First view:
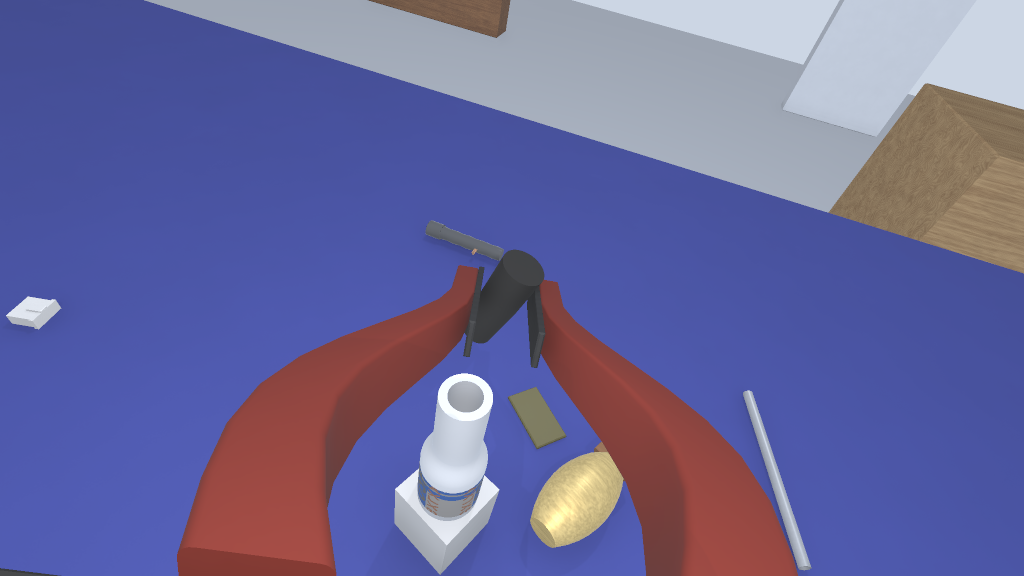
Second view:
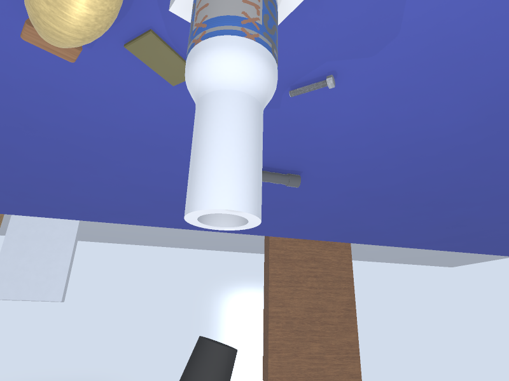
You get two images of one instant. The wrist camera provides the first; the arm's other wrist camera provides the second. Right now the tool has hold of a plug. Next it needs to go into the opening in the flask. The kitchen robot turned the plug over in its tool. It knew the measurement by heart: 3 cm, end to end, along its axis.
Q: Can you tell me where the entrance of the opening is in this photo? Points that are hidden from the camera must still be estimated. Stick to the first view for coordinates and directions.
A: (465, 396)
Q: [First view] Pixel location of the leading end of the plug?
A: (477, 330)
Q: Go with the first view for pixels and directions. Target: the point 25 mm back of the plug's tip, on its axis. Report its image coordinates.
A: (515, 279)
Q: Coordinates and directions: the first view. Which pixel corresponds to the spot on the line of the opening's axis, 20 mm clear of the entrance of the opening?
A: (472, 359)
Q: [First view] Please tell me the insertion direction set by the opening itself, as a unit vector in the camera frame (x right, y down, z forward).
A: [-0.17, 0.71, 0.68]
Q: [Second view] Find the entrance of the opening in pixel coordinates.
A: (223, 220)
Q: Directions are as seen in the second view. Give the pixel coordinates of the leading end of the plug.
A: (218, 342)
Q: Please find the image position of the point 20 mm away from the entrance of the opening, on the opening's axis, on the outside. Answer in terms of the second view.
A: (217, 310)
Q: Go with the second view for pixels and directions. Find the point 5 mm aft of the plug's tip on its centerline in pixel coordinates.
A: (210, 366)
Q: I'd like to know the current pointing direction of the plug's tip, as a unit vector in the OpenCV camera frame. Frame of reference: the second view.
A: [0.32, -0.87, 0.38]
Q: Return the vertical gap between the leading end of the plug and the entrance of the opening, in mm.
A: 26.7 mm
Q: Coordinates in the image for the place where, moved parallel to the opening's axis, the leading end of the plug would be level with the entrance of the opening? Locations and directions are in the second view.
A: (225, 226)
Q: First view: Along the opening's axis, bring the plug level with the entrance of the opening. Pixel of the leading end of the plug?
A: (467, 382)
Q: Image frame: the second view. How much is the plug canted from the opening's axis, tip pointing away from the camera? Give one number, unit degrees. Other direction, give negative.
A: 1
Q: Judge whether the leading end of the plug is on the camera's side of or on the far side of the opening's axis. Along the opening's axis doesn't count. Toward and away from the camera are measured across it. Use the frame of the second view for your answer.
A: far side
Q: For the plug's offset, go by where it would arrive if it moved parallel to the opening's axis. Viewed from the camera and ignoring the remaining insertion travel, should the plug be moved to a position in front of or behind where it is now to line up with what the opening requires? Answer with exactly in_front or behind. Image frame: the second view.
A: in_front
